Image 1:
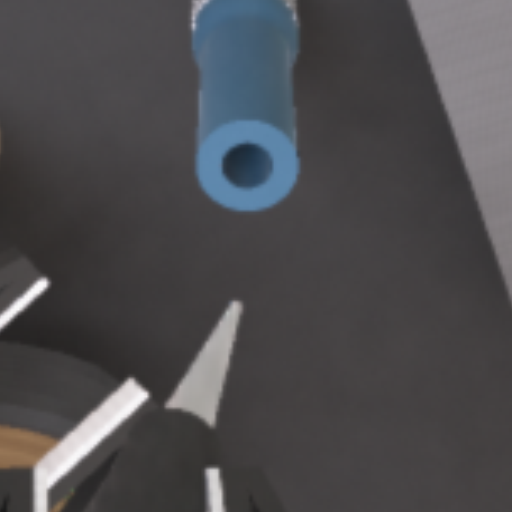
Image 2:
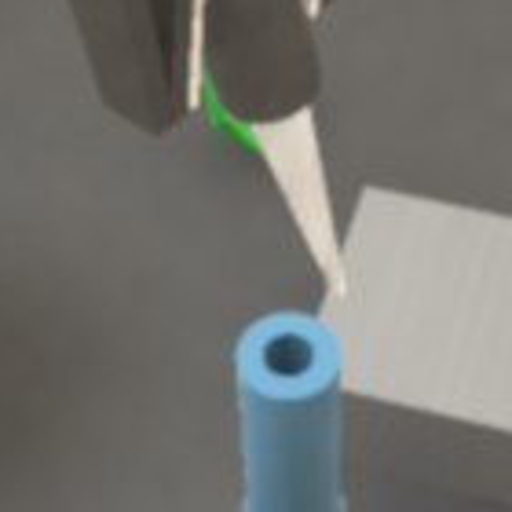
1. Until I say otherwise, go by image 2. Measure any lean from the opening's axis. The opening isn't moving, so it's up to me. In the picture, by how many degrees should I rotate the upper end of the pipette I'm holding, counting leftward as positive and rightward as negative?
-11°
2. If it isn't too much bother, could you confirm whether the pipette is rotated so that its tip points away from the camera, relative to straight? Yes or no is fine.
Yes
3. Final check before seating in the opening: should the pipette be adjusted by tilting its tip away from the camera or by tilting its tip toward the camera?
It should be adjusted by tilting its tip 4° toward the camera.
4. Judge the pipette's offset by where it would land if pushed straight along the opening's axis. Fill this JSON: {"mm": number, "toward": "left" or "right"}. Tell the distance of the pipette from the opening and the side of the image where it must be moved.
{"mm": 6.0, "toward": "left"}
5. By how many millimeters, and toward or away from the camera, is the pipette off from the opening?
6.2 mm toward the camera.
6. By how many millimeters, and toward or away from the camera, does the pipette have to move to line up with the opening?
6.2 mm away from the camera.
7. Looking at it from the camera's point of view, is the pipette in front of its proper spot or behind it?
front
